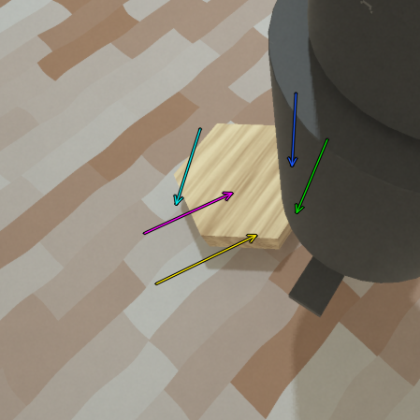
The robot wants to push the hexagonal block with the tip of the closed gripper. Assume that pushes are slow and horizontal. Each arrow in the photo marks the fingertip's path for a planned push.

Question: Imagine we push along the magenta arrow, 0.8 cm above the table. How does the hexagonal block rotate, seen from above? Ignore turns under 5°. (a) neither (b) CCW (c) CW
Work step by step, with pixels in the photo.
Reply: The push goes from (144, 233) to (231, 193).
In the photo, it goes mostly right.
The center of mass is at (247, 185).
The push's line passes through the center of mass.
Pushing right, through the center of mass, slides it with almost no turn.
Answer: a
